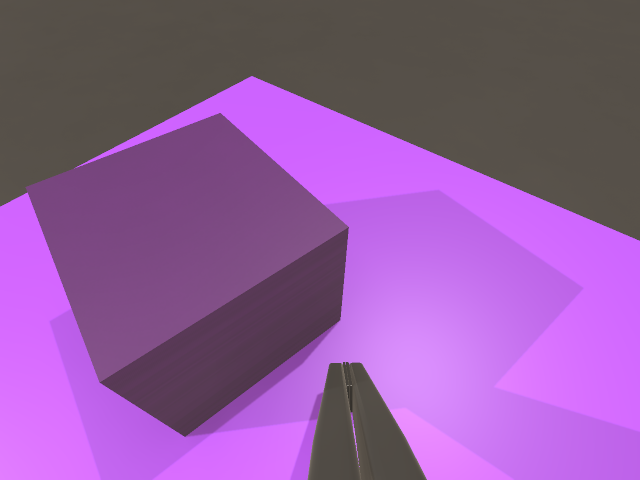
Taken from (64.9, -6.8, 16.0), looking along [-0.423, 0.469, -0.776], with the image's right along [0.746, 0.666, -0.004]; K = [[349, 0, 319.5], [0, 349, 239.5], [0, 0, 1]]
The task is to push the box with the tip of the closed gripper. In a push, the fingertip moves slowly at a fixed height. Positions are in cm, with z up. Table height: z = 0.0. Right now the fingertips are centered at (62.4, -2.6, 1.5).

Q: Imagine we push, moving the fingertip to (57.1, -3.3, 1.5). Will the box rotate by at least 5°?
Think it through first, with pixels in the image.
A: The push goes from (345, 373) to (247, 307).
In the image, it goes mostly left.
The center of mass is at (203, 262). Projected to the push's height, it's at (214, 286).
The push's line passes through the center of mass.
Pushing left, through the center of mass, slides it with almost no turn.
Answer: No
